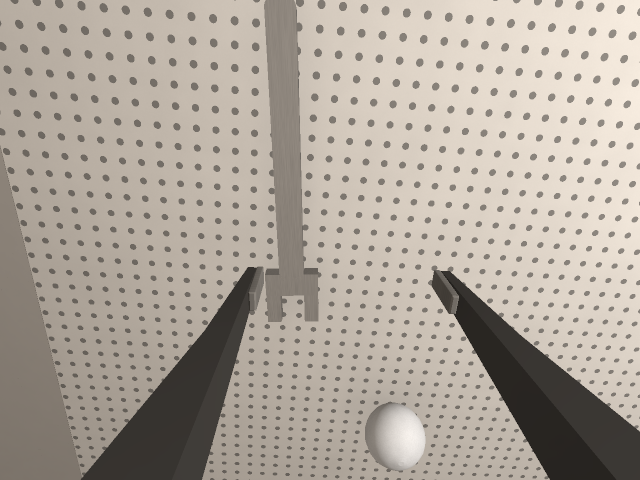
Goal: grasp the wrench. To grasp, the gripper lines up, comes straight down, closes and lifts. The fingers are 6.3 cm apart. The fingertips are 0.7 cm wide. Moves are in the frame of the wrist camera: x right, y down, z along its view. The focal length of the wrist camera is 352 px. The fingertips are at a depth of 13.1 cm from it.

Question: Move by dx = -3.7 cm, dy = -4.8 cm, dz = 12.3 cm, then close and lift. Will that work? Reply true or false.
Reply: false

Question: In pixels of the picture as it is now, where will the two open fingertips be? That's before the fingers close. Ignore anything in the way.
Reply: (239, 191) and (326, 193)

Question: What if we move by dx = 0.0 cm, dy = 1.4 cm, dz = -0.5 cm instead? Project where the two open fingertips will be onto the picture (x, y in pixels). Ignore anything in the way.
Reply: (261, 316) and (437, 319)

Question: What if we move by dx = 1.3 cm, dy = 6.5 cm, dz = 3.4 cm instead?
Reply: (303, 406) and (437, 408)

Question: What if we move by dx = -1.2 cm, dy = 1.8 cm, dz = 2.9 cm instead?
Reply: (246, 308) and (385, 311)

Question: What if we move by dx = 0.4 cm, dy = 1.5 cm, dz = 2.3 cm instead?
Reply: (281, 304) and (424, 306)

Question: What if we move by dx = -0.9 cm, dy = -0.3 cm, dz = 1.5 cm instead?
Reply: (248, 264) and (399, 267)

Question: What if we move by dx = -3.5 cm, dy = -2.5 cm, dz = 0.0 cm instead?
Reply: (169, 206) and (339, 210)

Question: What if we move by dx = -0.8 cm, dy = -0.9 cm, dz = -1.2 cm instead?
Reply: (233, 251) and (419, 255)
